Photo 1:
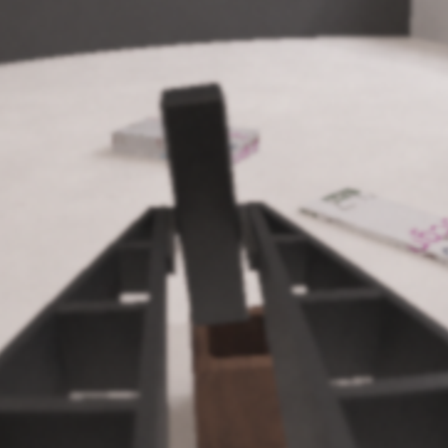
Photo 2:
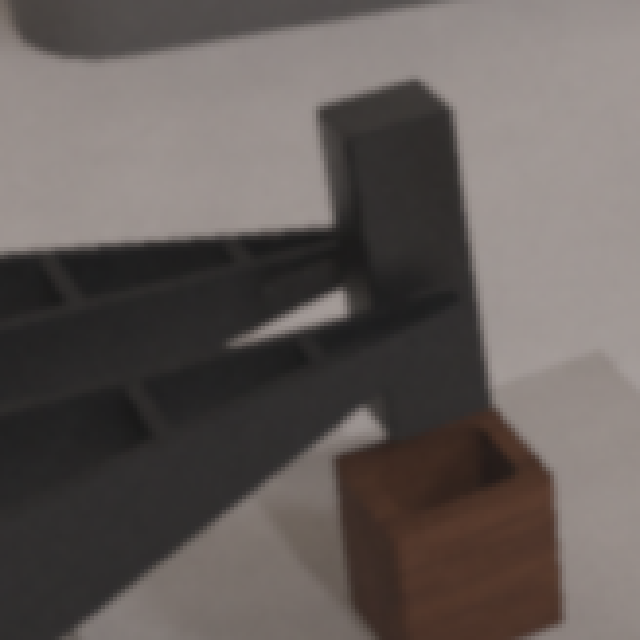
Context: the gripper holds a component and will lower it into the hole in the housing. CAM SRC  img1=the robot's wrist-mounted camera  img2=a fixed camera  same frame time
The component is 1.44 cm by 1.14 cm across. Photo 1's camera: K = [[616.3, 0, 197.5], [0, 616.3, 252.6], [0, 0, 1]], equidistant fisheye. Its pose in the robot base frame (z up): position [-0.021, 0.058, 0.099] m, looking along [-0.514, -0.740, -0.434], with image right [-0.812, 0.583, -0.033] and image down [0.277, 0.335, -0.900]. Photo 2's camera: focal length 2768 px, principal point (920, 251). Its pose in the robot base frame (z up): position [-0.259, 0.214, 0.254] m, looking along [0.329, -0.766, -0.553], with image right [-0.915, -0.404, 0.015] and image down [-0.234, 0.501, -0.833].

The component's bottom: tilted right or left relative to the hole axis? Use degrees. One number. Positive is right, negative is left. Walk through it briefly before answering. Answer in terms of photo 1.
Bottom at (218, 306)
30 mm back along its center line: (200, 165)
If it were straight, that would be at (215, 164)
The difference has a component of 14.5 px left
At about 5.48 px/mm, that's 14.5 / 5.48 = 2.6 mm
Its upper end leans asin(2.6 / 30) = 5° that way, so its bottom points right
Answer: 5

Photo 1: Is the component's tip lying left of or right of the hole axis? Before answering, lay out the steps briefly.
Bottom at (218, 306), hole at (239, 334)
Gap along the axis ≈ 6.9 mm
Pushed straight in, it lands at (218, 334)
Its miss has a component of 20.3 px left
Scale that way ≈ 4.8 px/mm
Offset = 20.3 / 4.8 = 4.2 mm
Answer: Left
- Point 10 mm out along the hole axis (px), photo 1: (239, 292)
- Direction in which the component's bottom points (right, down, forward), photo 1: [0.12, 0.89, 0.44]
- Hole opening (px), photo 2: (443, 468)
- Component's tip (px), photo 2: (427, 408)
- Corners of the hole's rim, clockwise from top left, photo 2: (363, 462), (477, 421), (523, 474), (406, 517)
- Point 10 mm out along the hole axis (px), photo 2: (436, 406)
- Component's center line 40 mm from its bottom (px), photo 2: (387, 135)
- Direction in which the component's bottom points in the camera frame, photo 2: [0.04, 0.87, 0.49]
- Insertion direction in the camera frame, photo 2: [-0.01, 0.83, 0.55]
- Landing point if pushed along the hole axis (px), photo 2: (432, 450)

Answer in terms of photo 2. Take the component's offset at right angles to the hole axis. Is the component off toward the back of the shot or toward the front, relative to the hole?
Toward the back

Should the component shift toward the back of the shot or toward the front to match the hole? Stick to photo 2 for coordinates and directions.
Toward the front

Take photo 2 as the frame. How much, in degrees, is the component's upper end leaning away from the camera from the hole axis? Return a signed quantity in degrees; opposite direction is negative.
5
